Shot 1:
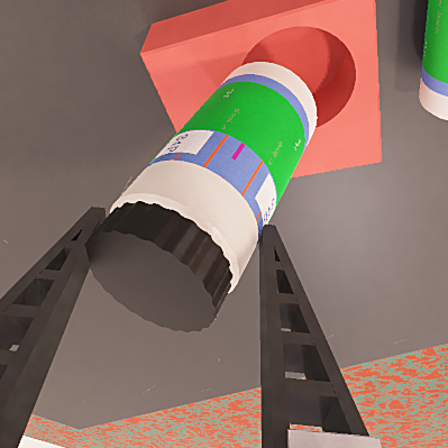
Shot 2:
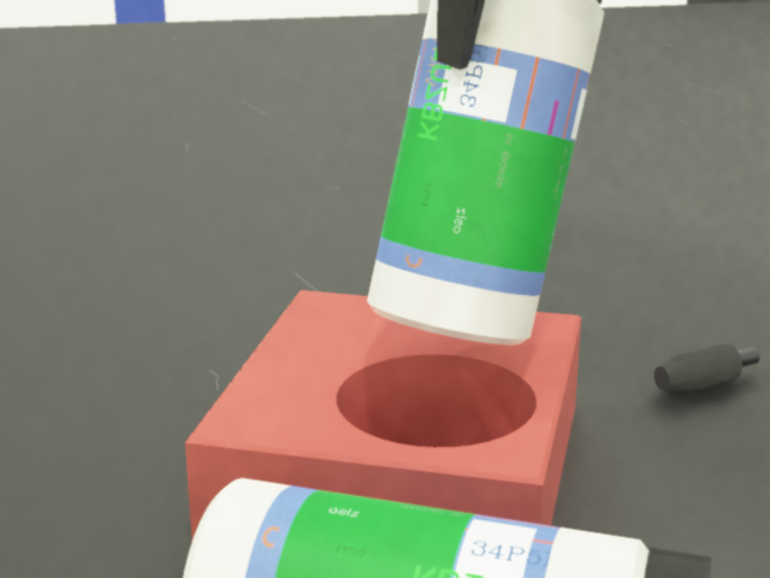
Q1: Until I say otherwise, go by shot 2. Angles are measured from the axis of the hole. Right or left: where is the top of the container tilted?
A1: right
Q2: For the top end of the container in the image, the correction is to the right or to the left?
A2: left
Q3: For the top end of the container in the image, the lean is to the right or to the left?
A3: right
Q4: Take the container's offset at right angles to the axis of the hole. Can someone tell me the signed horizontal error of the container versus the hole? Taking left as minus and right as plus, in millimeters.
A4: +3 mm
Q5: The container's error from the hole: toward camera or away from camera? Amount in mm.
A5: Away from camera, 12 mm.
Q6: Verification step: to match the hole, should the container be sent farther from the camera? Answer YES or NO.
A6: NO
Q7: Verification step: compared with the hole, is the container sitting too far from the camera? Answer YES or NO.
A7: YES
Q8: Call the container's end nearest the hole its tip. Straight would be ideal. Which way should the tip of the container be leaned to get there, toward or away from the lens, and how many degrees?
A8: Away from the lens, 17°
